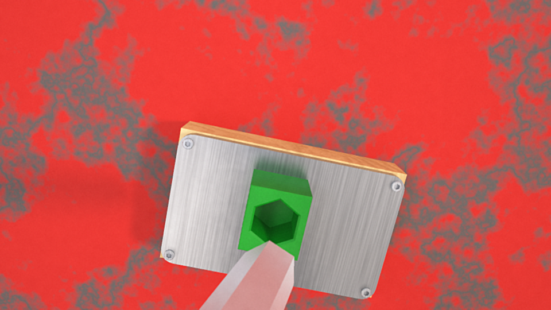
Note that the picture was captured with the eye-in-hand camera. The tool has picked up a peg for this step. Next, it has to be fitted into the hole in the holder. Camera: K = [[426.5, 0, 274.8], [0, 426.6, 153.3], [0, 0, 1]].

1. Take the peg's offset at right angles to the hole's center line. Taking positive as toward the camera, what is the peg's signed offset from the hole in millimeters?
-1.1 mm
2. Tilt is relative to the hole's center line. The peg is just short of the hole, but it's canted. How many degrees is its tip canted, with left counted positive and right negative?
-12°
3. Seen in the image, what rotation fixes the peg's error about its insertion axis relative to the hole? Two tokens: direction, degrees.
clockwise 12
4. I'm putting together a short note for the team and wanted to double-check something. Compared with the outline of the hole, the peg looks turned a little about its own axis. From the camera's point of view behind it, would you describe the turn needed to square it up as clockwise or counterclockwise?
Clockwise
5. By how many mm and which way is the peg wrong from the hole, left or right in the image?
2.3 mm left
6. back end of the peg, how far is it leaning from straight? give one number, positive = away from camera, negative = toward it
-6°
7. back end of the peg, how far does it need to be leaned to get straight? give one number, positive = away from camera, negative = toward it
+6°
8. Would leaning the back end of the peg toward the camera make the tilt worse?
Yes
